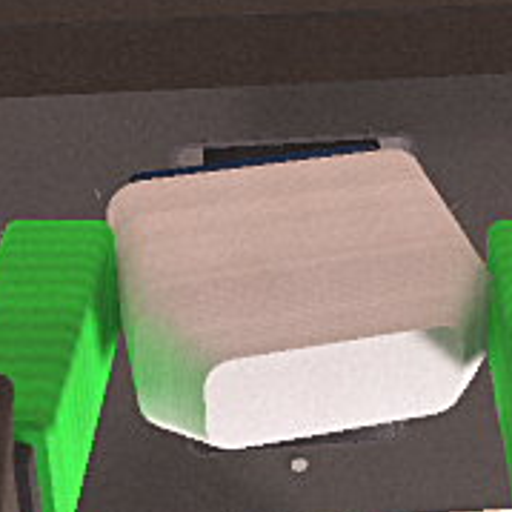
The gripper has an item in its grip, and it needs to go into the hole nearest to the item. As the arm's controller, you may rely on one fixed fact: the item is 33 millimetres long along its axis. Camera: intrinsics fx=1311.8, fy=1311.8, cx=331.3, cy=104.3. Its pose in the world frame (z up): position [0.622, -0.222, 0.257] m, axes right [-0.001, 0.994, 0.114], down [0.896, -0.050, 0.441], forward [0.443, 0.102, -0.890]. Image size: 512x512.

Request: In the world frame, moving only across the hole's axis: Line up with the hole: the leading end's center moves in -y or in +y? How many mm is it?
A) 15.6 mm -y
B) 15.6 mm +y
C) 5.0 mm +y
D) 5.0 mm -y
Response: C

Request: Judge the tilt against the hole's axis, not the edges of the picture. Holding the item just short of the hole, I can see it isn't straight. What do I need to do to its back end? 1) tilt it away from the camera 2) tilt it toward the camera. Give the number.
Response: 2

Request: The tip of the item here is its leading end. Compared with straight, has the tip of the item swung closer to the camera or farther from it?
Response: closer

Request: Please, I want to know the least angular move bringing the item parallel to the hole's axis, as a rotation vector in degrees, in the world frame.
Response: [8, -1, 0]

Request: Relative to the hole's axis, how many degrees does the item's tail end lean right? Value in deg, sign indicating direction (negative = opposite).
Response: 8

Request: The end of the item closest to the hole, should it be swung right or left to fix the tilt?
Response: It should be swung right.

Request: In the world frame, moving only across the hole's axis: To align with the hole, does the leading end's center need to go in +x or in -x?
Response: +x

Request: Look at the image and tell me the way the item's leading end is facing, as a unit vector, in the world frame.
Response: [-0.01, -0.14, -0.99]

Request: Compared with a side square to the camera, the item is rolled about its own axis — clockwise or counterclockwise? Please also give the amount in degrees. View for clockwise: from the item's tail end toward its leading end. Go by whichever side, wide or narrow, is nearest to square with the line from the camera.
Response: clockwise, 18°

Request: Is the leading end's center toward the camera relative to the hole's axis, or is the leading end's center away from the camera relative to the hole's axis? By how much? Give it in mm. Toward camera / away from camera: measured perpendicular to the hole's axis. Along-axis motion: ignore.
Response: toward, 5.0 mm

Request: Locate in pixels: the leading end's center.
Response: (254, 188)

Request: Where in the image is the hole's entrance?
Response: (295, 175)

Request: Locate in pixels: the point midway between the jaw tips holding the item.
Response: (301, 275)

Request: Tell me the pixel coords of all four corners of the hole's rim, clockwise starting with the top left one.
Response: (176, 149), (411, 136), (409, 200), (179, 213)

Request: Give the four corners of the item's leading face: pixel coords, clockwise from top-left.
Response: (129, 172), (373, 141), (372, 203), (134, 236)

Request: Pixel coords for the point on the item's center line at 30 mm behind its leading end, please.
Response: (329, 368)

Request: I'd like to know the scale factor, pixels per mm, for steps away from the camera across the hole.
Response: 7.8

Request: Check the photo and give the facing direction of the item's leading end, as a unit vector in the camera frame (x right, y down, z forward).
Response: [-0.26, -0.44, 0.86]

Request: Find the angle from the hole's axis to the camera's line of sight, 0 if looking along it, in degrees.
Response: 30°

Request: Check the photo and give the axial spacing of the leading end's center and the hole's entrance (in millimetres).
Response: 10.2 mm

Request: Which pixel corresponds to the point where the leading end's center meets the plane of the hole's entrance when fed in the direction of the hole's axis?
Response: (249, 142)

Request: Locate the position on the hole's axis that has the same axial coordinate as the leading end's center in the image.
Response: (303, 223)

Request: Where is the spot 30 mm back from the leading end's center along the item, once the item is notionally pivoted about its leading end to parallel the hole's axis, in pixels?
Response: (277, 370)

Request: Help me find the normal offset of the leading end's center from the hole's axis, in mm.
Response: 6.7 mm

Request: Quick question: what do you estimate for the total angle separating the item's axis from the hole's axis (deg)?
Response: 8°
